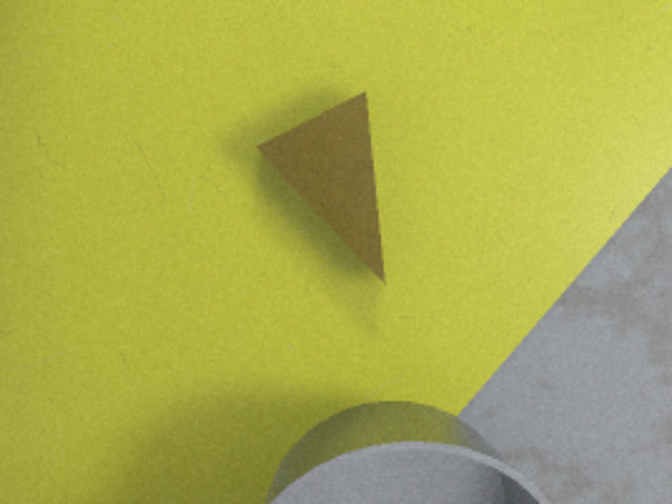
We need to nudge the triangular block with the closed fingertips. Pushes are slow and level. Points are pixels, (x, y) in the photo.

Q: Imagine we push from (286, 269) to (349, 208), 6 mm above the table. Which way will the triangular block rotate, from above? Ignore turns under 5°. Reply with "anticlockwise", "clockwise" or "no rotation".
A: anticlockwise
